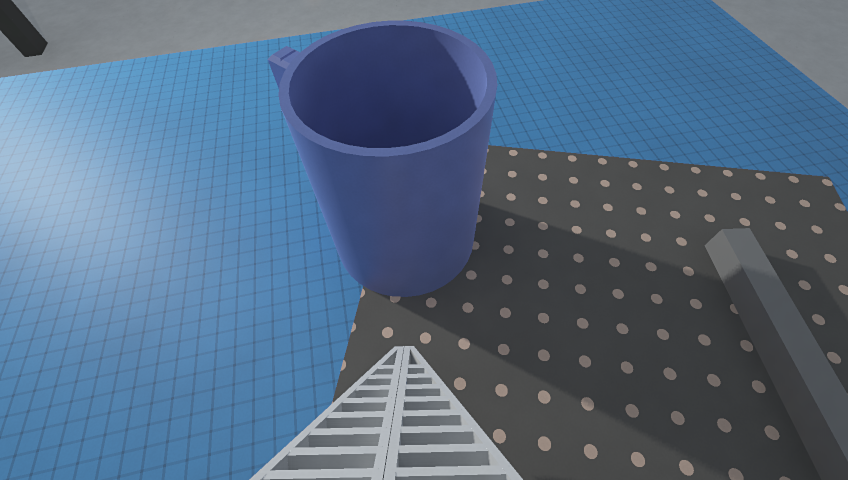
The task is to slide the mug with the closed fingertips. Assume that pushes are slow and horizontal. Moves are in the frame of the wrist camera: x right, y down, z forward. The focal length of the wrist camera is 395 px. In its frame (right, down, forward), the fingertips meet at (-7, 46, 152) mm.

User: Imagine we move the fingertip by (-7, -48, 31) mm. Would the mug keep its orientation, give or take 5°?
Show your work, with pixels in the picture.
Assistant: The push goes from (404, 360) to (393, 236).
In the picture, it goes mostly up.
The center of mass is at (389, 177). Projected to the push's height, it's at (391, 192).
The push's line passes through the center of mass.
Pushing up, through the center of mass, slides it with almost no turn.
Answer: Yes.

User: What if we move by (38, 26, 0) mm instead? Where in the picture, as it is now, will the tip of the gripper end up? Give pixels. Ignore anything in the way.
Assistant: (503, 427)
